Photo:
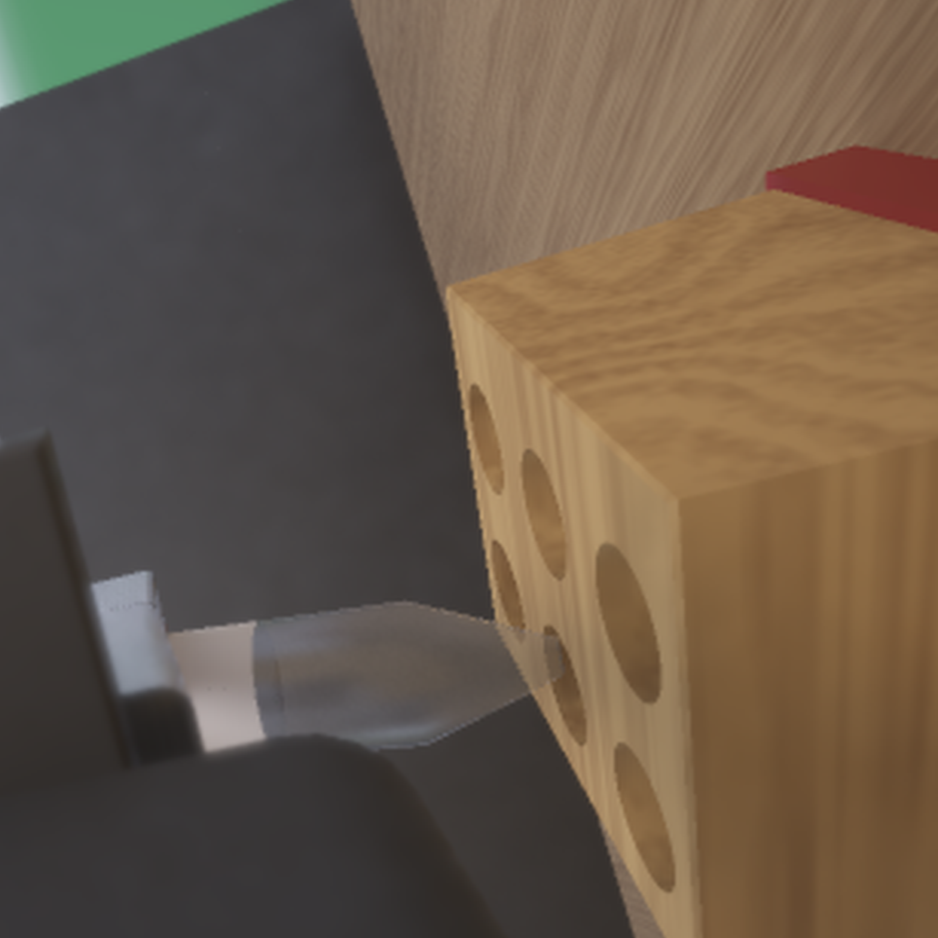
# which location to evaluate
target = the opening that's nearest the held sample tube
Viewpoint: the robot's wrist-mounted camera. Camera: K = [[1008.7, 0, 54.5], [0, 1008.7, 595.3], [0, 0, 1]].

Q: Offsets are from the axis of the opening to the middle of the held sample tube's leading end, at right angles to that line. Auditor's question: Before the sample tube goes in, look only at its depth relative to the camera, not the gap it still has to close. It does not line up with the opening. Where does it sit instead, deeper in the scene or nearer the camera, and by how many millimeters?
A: Deeper in the scene, 2.8 mm
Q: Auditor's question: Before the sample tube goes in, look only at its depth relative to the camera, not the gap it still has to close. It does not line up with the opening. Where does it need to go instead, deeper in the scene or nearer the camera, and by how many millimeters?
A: Nearer the camera, 2.8 mm
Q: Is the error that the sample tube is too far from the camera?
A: Yes
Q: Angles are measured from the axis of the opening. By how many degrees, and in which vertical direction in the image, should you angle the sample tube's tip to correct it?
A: 6° up
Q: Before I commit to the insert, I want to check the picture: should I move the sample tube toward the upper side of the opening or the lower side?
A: Move it toward the upper side in the picture.
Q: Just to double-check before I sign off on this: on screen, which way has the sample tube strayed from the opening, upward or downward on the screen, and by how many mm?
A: Downward, 2.5 mm
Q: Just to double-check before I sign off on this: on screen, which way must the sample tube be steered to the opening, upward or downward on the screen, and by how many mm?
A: Upward, 2.5 mm
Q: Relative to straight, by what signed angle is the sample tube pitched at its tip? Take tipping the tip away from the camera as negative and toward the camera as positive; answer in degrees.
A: +8°
